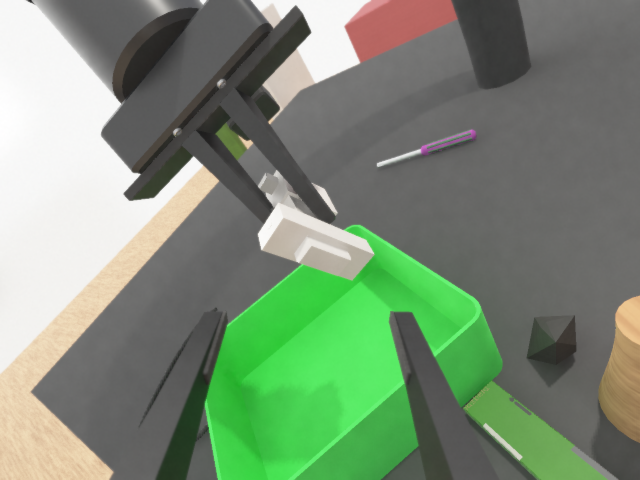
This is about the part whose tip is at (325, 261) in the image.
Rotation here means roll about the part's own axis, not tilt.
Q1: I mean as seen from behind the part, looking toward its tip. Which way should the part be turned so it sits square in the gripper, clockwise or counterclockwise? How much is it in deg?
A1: Counterclockwise, 16°

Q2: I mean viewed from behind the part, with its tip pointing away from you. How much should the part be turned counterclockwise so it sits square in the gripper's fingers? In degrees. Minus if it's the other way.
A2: 16
